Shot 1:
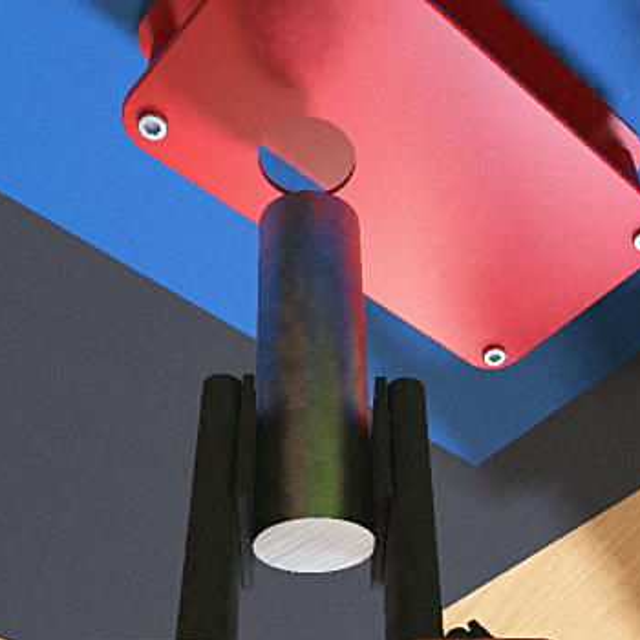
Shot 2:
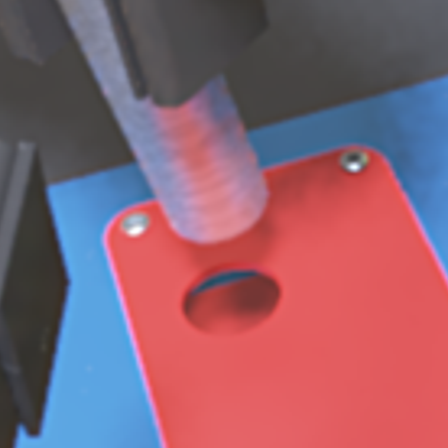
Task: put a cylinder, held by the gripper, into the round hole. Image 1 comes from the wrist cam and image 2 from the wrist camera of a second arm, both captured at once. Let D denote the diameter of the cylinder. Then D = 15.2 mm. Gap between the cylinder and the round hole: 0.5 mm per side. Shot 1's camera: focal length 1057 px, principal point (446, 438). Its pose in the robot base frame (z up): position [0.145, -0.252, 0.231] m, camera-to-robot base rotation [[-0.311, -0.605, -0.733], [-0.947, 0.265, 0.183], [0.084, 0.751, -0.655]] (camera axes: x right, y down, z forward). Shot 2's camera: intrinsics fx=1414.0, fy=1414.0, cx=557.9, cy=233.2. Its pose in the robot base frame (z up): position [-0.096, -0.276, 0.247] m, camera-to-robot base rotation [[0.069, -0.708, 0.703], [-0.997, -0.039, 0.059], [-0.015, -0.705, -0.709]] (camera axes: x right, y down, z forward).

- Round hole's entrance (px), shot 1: (307, 159)
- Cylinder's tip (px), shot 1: (309, 226)
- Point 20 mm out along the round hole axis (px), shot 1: (306, 235)
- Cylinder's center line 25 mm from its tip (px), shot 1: (311, 359)
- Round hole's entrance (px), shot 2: (231, 297)
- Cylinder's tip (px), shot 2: (217, 201)
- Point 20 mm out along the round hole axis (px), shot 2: (207, 208)
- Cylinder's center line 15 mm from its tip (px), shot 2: (188, 136)
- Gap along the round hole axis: 20.2 mm
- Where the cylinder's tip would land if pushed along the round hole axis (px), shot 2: (240, 291)
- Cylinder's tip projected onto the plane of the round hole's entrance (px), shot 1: (309, 150)
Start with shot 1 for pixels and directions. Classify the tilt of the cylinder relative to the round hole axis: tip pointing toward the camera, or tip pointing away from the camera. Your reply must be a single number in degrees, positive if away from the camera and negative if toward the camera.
-9
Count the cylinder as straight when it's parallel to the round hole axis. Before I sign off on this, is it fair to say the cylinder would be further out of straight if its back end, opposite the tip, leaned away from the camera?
Yes
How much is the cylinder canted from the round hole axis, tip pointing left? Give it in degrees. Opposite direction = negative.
1
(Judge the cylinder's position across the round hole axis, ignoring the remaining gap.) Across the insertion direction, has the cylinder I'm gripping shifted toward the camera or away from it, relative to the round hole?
It has shifted toward the camera.
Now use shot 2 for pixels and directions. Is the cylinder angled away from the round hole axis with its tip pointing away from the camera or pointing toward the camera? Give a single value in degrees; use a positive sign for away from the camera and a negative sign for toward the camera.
7
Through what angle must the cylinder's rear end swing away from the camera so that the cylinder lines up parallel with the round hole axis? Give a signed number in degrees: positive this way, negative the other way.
7
